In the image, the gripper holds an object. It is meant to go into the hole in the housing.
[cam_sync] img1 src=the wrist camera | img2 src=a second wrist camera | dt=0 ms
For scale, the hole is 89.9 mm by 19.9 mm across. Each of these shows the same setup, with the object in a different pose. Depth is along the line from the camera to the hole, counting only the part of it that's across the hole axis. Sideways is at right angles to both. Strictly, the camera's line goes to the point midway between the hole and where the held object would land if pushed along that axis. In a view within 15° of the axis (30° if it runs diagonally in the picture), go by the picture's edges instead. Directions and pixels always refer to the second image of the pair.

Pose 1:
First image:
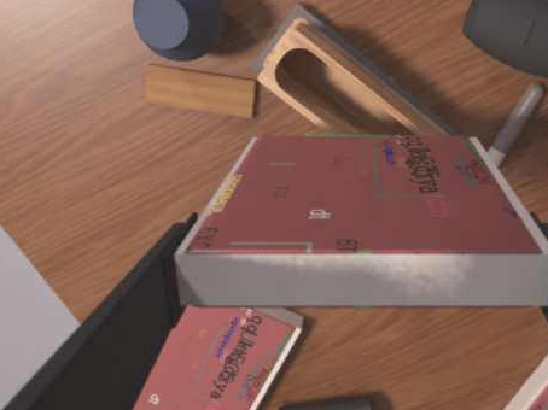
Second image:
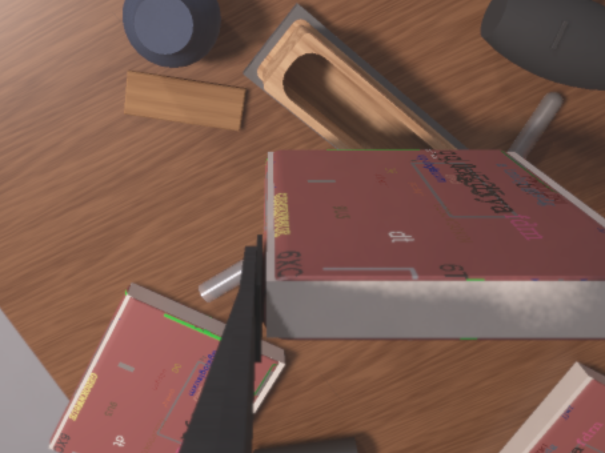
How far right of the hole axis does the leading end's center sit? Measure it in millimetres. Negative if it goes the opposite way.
-3

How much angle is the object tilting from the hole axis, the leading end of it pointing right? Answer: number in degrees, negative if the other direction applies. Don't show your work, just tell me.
2

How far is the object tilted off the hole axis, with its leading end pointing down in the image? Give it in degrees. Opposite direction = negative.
1

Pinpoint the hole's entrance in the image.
x=380, y=139

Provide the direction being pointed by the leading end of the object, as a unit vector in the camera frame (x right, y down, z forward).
[0.00, -0.34, 0.94]

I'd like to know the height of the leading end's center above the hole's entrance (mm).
29 mm

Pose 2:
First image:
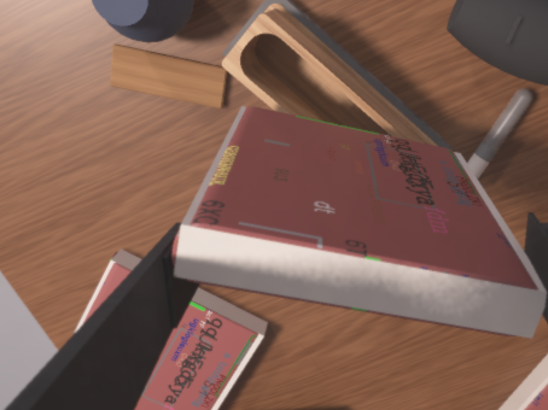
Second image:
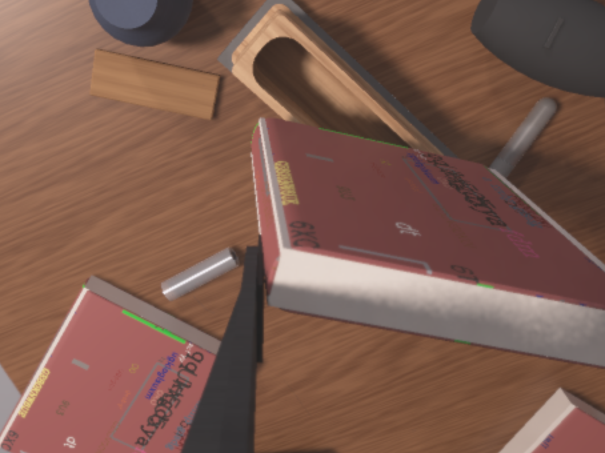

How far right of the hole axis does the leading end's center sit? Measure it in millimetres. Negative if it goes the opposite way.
1

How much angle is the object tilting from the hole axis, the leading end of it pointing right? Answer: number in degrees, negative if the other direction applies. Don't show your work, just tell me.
-2

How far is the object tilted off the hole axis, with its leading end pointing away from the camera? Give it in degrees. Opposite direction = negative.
-4

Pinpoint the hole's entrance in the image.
x=355, y=134

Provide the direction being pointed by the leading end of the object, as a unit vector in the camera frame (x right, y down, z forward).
[-0.06, -0.38, 0.92]

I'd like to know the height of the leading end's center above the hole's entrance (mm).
13 mm

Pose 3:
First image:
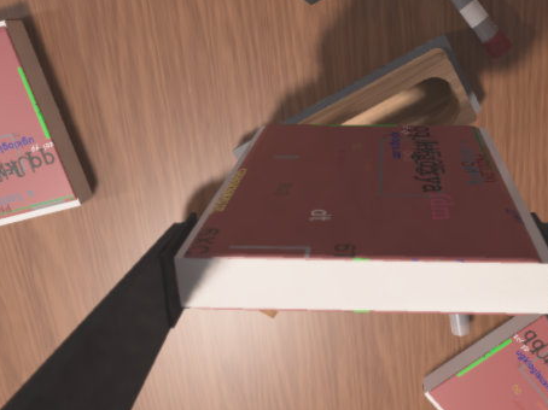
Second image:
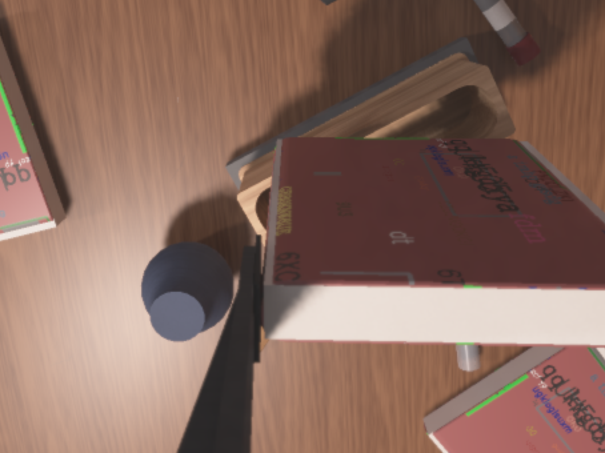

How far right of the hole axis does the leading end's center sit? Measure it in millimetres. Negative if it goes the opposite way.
8

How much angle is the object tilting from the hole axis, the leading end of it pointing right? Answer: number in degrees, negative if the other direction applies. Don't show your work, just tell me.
0

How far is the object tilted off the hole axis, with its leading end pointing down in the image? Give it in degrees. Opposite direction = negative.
-6

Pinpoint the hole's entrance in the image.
x=373, y=164

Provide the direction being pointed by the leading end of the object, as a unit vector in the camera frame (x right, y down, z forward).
[0.04, -0.39, 0.92]

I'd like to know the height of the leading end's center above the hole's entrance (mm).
4 mm

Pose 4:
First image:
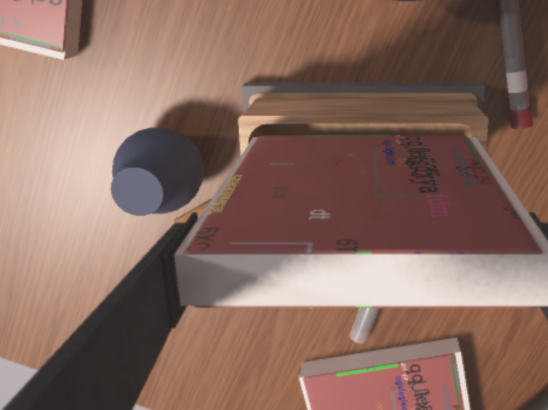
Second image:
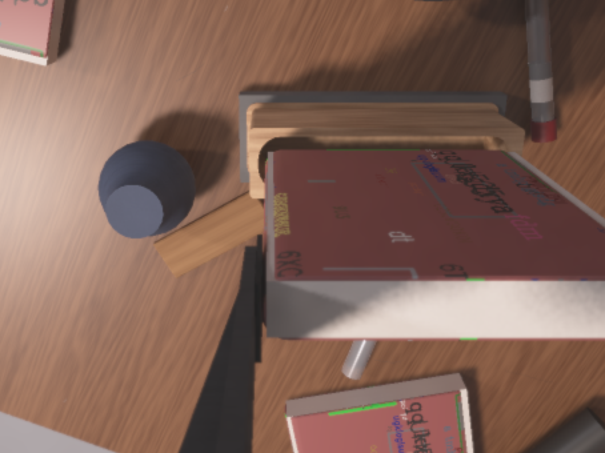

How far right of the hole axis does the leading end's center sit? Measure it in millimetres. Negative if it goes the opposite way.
0

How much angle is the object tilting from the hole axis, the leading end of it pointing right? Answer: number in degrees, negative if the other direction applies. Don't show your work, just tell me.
0

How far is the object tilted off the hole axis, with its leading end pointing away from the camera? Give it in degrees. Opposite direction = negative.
0

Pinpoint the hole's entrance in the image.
x=385, y=164

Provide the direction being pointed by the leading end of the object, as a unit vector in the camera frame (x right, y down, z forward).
[0.00, -0.34, 0.94]

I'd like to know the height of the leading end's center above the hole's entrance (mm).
8 mm
